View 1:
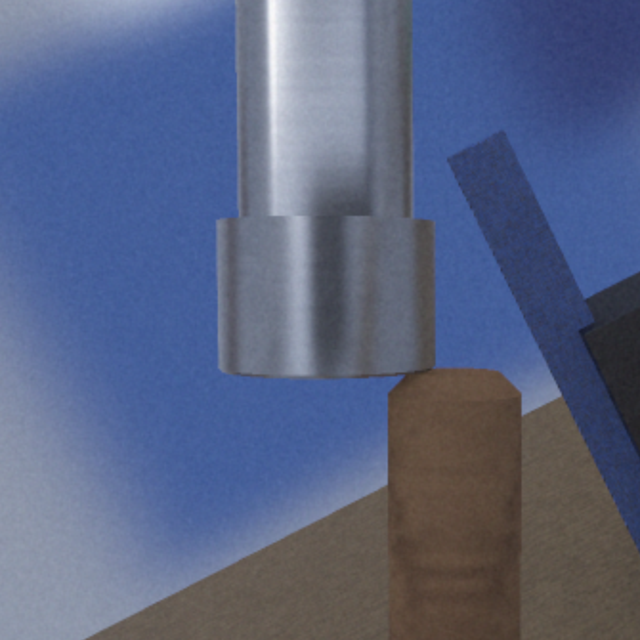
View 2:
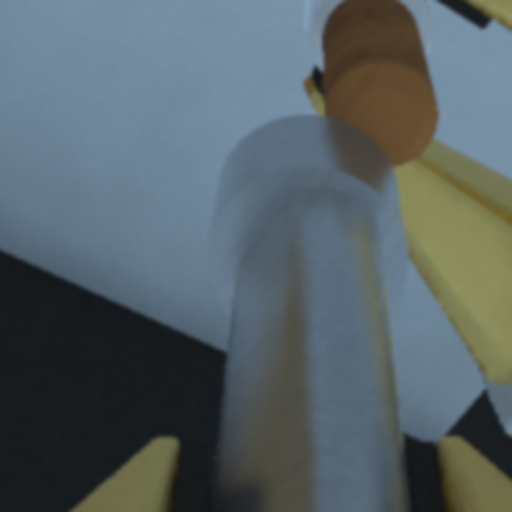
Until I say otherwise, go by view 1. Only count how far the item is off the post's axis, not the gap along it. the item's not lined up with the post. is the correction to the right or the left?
to the right
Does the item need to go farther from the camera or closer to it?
Closer to the camera, by 2 mm.
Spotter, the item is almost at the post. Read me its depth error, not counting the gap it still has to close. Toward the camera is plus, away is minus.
-2 mm
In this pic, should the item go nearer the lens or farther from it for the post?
Nearer
